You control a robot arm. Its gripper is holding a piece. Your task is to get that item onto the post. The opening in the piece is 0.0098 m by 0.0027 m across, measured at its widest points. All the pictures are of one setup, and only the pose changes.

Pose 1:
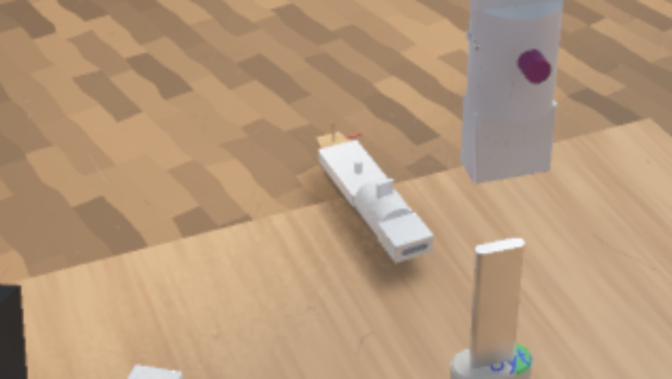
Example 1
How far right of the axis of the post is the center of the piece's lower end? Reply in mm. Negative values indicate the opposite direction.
0.0
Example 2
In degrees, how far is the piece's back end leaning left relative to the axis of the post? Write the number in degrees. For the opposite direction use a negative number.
0.0
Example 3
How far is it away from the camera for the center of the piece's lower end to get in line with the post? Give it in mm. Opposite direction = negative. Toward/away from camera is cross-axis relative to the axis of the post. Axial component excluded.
0.0
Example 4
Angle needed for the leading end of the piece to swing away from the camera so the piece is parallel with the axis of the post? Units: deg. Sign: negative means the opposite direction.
0.0
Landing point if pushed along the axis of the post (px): [499, 245]

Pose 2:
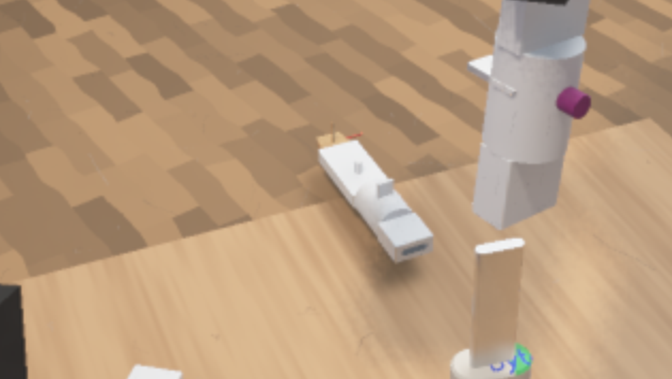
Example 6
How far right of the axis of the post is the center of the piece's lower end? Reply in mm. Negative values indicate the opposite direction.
2.1
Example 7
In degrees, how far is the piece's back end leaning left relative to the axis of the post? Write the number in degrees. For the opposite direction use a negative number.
-3.8
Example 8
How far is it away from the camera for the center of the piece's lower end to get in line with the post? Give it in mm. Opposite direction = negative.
4.1
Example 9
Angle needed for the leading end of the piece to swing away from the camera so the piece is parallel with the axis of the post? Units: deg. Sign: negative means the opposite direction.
4.2
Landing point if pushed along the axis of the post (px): [510, 260]

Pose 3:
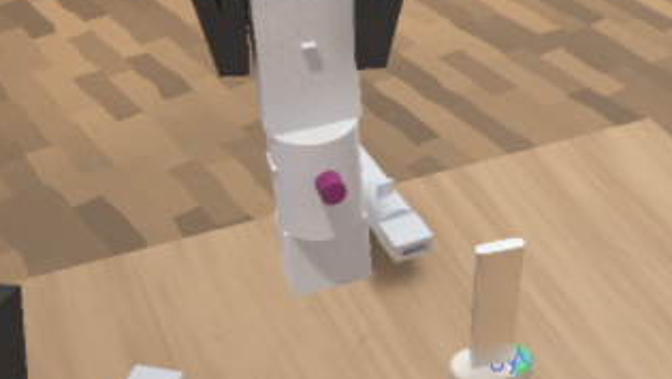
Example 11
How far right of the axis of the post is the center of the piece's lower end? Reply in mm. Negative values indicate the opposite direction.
-31.2
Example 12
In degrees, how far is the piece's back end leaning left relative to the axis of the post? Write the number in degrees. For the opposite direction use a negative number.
2.7
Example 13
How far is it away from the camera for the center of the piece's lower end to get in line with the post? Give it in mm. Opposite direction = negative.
9.6
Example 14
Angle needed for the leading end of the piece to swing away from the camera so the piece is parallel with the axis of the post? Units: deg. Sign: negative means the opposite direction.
-0.3
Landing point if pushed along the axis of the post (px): [327, 277]

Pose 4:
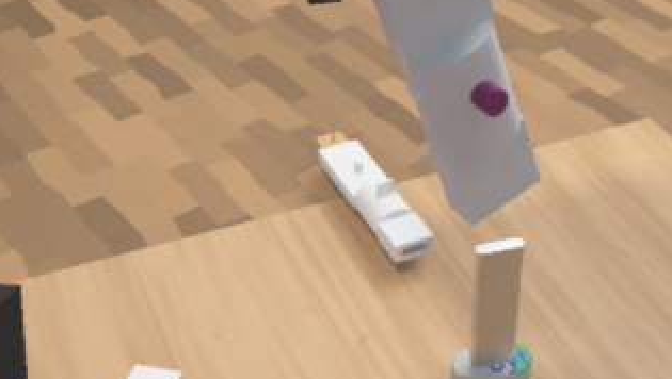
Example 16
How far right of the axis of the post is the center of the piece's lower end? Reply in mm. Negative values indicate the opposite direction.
-1.4
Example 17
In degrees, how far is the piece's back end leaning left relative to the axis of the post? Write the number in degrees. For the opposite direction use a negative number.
15.8
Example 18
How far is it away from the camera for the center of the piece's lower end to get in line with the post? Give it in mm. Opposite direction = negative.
13.1
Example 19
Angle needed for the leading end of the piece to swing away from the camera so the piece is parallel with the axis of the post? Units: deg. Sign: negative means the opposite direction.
-7.7
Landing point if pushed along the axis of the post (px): [489, 291]

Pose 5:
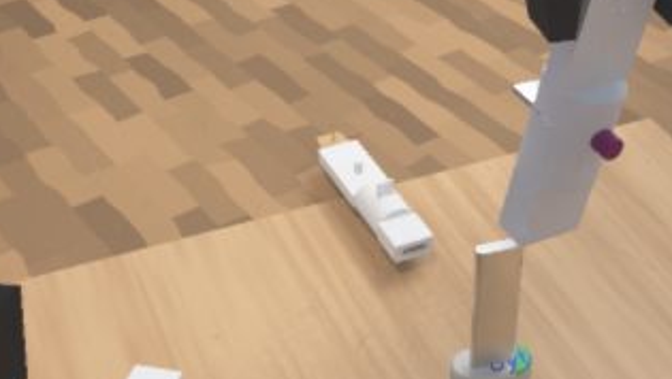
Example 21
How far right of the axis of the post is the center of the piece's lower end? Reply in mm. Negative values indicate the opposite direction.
6.8
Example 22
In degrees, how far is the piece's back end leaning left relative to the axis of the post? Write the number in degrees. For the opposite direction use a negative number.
-9.8
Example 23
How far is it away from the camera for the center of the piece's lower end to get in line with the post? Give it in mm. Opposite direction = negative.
-3.0
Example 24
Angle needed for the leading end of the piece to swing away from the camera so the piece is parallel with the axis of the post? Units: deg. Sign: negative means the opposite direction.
-0.4
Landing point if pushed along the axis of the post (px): [536, 238]

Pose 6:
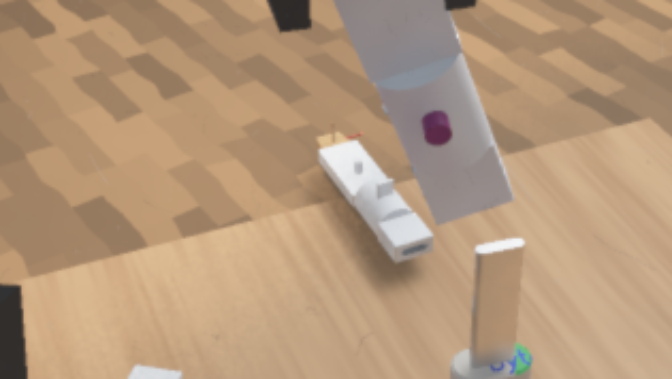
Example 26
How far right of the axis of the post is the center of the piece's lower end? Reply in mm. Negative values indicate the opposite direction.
-5.5
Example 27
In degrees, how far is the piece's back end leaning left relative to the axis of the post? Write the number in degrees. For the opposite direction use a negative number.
17.9
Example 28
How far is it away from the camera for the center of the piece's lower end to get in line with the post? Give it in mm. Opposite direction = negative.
2.8
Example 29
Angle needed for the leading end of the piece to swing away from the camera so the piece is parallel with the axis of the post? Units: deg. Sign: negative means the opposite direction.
-9.3
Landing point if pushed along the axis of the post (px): [469, 253]
